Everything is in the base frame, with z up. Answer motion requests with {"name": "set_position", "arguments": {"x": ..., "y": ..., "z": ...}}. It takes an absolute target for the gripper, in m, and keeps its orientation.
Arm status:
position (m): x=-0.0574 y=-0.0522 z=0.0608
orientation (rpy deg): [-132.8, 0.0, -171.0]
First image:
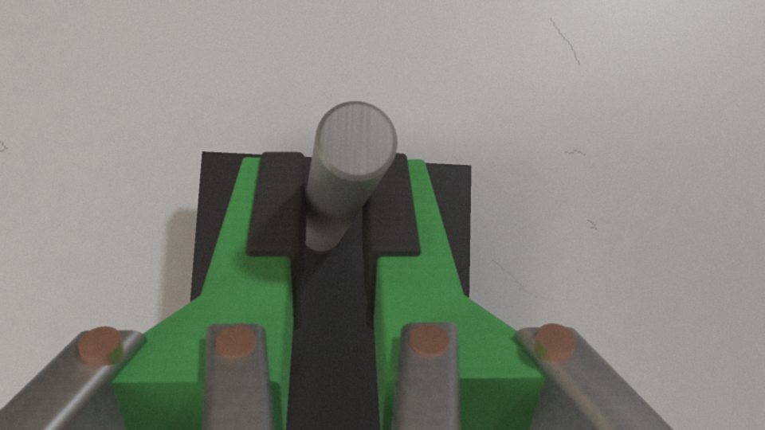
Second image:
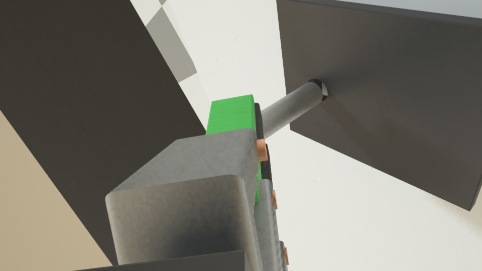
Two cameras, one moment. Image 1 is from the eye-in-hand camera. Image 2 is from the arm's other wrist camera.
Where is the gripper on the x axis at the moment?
-0.0574
